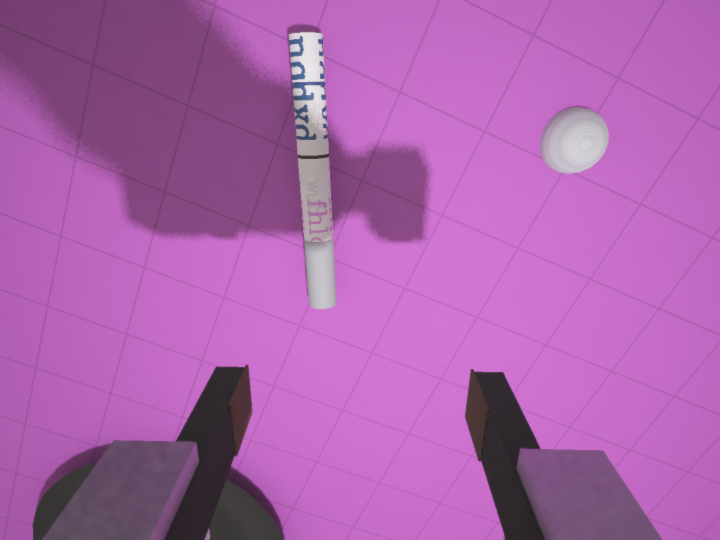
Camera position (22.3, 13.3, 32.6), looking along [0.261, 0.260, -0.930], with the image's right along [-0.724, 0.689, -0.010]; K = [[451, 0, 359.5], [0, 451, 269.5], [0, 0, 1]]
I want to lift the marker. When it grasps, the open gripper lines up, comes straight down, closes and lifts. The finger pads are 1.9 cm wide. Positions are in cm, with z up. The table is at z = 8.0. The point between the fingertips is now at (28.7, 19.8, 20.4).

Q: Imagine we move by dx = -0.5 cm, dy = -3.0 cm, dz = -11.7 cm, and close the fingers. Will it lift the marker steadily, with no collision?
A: Yes

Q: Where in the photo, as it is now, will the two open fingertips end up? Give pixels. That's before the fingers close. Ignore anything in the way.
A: (266, 220) and (395, 222)

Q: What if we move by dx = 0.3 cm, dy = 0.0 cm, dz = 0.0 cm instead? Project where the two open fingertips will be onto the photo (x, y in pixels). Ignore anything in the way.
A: (244, 394) and (460, 398)

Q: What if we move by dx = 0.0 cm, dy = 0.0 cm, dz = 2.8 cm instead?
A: (225, 453) and (489, 458)

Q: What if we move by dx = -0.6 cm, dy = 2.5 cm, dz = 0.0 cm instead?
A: (318, 423) and (528, 427)
